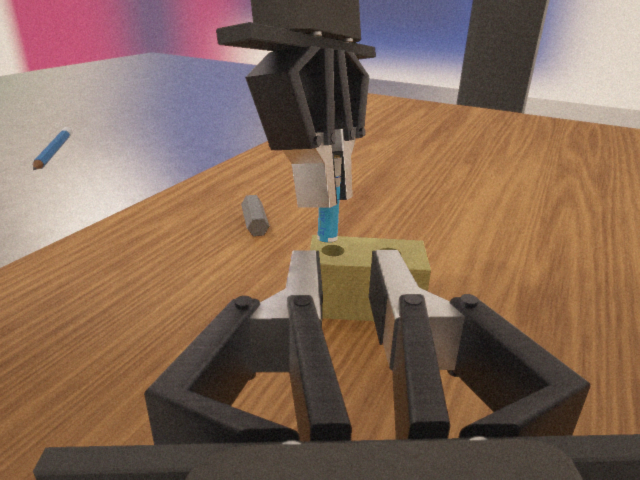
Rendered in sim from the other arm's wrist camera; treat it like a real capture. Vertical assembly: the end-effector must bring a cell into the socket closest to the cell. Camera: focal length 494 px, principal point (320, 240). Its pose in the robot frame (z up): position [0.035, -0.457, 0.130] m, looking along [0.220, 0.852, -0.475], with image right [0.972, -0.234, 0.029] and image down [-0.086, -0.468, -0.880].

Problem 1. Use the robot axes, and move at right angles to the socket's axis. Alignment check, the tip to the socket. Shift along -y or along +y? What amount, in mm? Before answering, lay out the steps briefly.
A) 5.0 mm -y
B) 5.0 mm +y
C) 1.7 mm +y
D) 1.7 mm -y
Move right ≈ 3.2 mm, along [0.96, -0.27, 0.00]
Move farther from the camera ≈ 6.1 mm, along [0.27, 0.96, 0.00]
y: 3.2 × -0.27 + 6.1 × 0.96 = 5.0 mm
So: B
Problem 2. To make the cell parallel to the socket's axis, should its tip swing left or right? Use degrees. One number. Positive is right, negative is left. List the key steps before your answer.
Tip at (327, 239)
10 mm back along its center line: (328, 221)
If it were straight, that would be at (328, 222)
The difference has a component of 0.0 px right
At about 1.93 px/mm, that's 0.0 / 1.93 = 0.0 mm
Its top leans asin(0.0 / 10) = 0° that way
So: 0
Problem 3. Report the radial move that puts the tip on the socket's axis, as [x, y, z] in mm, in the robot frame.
[4.8, 5.0, 0.0]
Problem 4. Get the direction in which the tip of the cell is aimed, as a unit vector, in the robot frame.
[-0.05, -0.17, -0.98]
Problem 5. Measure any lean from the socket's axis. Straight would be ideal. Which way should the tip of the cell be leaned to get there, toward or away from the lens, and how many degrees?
Away from the lens, 10°
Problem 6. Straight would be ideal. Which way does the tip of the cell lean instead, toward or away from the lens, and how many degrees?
Toward the lens, 10°
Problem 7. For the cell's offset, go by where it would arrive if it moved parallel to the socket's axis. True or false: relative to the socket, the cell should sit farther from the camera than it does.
True
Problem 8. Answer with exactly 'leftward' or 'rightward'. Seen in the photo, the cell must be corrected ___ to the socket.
rightward
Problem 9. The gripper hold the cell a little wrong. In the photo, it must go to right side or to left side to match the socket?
Right side
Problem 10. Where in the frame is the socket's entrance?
(332, 250)
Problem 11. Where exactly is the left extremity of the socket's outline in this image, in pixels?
(321, 249)
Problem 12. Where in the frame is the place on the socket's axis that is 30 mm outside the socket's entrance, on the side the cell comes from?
(335, 199)
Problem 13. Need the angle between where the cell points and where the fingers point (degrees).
8
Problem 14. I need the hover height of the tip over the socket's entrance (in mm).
9.7
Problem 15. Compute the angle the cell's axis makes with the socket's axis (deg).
10
